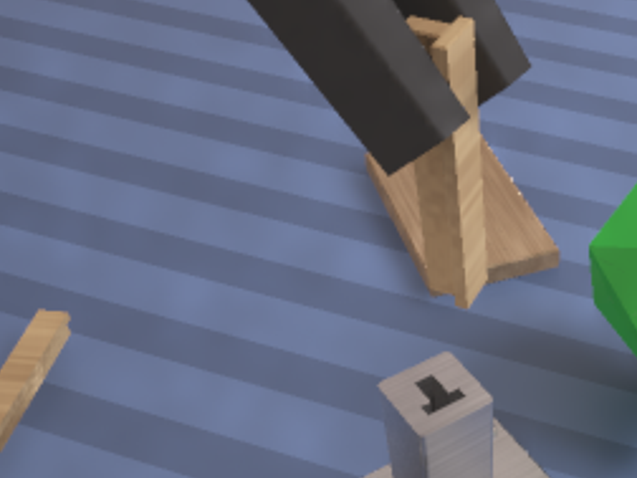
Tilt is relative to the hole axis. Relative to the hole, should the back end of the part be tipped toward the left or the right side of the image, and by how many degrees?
Toward the right side, 2 degrees
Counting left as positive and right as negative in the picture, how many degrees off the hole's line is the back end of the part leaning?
2°
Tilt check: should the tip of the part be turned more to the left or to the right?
left
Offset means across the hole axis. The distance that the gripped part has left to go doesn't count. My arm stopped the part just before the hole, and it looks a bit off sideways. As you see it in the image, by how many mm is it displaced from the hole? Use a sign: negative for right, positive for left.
-4.3 mm
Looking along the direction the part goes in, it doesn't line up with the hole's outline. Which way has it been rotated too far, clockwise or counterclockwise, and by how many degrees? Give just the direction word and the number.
counterclockwise 32
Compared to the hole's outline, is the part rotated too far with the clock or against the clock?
against
